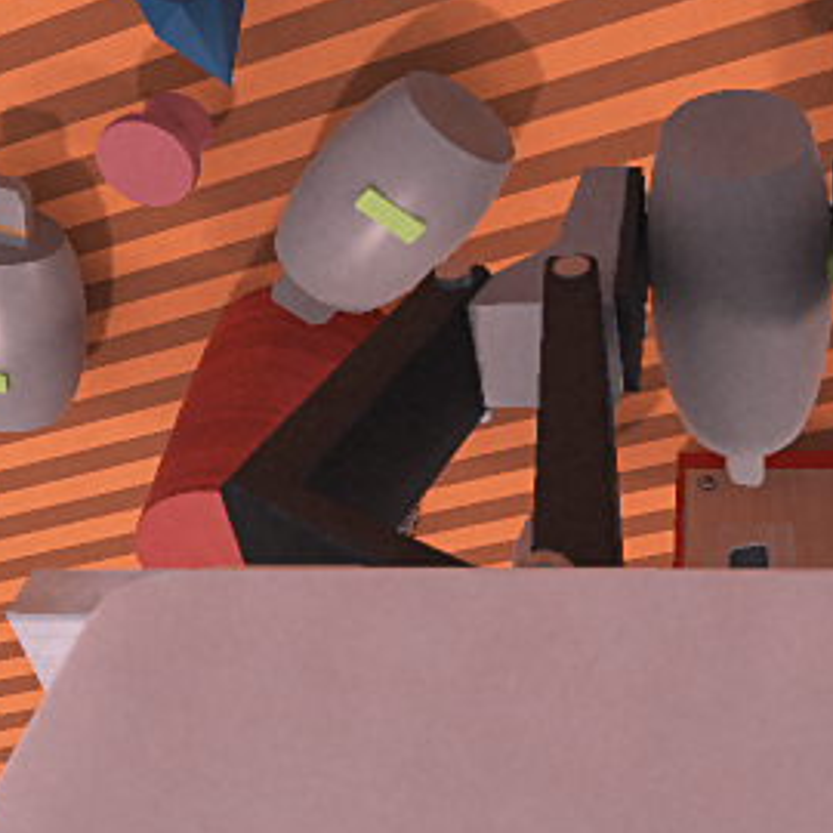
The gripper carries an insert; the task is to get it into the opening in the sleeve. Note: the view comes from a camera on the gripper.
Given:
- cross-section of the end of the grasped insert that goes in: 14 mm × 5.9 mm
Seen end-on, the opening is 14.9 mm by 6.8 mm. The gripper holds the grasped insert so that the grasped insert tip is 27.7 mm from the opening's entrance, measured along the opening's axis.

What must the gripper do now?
It's lined up and straight, so slide it straight in.
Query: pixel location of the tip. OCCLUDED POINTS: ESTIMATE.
(745, 463)
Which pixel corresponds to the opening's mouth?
(749, 576)
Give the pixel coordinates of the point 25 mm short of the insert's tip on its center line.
(741, 345)
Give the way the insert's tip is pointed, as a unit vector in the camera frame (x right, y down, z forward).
[0.09, 0.86, 0.51]
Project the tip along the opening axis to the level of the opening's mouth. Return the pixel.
(749, 576)
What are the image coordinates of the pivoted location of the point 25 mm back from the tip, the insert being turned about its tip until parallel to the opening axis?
(740, 345)
